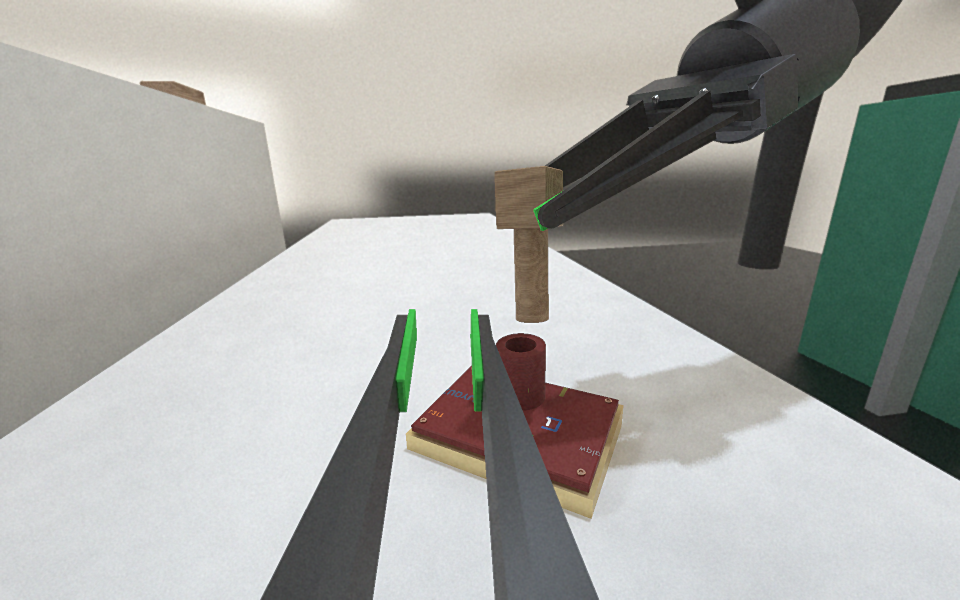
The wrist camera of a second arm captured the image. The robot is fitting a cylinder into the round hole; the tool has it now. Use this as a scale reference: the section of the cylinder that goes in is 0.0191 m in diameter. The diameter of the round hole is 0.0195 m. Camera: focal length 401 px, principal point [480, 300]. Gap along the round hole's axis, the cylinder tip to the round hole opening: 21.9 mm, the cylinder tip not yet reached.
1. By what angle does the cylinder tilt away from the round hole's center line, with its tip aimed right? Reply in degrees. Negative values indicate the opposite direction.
0
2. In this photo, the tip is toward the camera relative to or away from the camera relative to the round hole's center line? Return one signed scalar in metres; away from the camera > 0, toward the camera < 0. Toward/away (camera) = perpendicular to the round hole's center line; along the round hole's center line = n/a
-0.0096
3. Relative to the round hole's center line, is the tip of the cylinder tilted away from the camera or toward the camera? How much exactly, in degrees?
Toward, 11°
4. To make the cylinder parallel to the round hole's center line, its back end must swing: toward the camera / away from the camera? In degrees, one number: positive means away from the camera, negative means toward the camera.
-11
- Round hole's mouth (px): [520, 344]
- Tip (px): [532, 318]
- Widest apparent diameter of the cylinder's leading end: 33 px
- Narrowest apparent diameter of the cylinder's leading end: 8 px
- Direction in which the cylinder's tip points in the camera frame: [0.04, 0.98, 0.20]
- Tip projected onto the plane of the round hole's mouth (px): [532, 352]
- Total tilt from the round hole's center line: 11°
